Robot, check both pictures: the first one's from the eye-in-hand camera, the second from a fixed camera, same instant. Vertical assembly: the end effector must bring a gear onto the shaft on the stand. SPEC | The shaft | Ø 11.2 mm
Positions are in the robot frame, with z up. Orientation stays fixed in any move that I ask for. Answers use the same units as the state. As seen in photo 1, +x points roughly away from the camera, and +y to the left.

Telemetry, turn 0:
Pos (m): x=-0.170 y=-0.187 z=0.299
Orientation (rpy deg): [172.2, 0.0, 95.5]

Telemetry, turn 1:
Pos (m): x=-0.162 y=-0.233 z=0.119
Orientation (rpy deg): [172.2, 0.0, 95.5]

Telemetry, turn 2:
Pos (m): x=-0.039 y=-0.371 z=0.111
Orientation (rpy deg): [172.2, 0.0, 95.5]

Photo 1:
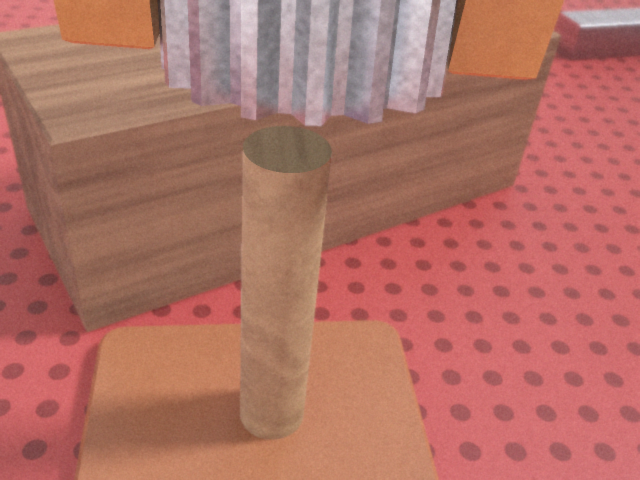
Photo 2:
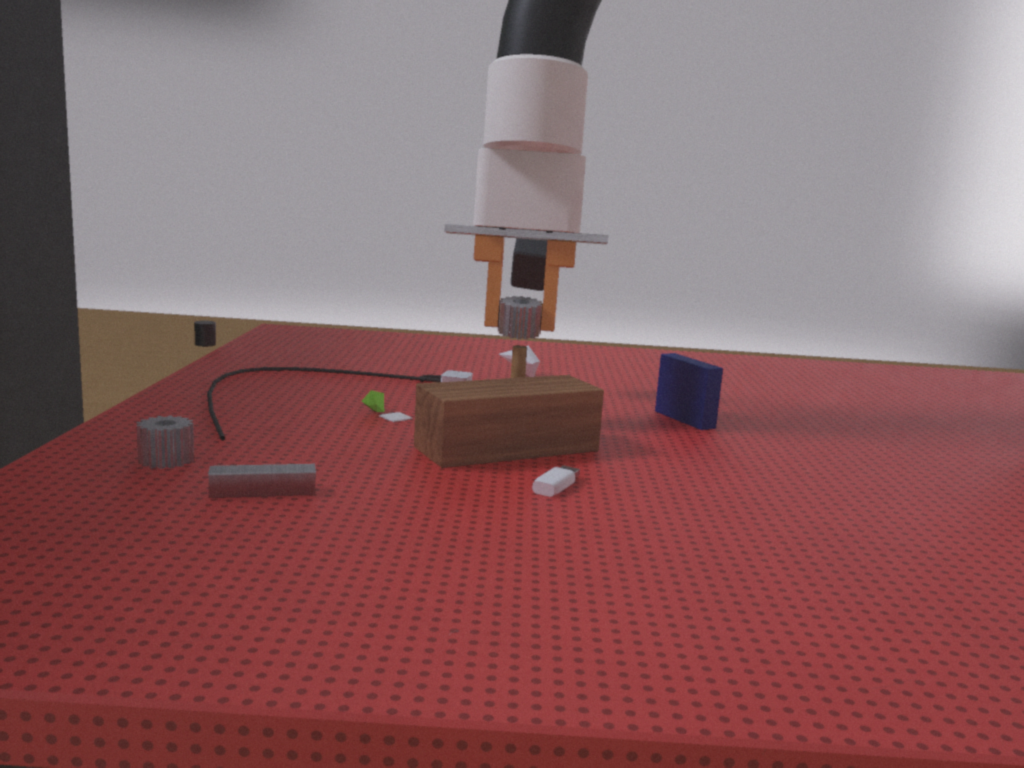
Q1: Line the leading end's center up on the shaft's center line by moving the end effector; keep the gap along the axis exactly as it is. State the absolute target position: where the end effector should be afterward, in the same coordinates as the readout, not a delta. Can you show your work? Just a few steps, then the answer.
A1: Now at x=-0.039 y=-0.371 z=0.111
Move by x=0.000 y=0.001 z=0.000
x: -0.039 + 0.000 = -0.039
y: -0.371 + 0.001 = -0.370
z: 0.111 + 0.000 = 0.111
Answer: x=-0.039 y=-0.370 z=0.111
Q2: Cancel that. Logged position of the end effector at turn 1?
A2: x=-0.162 y=-0.233 z=0.119
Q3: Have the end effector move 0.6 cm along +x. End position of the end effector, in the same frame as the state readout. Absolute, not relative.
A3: x=-0.033 y=-0.371 z=0.111
